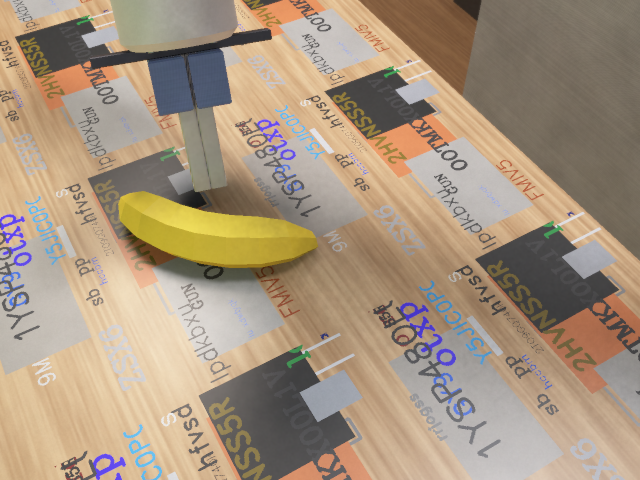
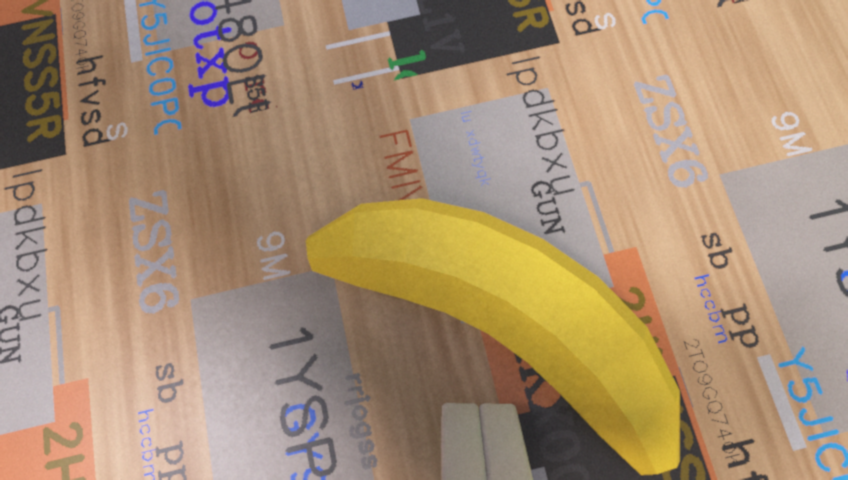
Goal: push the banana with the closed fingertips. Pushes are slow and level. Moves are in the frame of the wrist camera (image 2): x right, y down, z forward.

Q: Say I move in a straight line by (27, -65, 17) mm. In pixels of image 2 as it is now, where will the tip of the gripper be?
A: (562, 201)

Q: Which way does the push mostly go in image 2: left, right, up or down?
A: up

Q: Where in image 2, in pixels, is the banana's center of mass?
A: (507, 300)

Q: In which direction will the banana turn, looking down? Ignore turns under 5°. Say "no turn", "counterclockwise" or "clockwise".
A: counterclockwise

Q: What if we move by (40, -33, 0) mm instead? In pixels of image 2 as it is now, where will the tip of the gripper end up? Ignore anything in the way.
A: (626, 314)
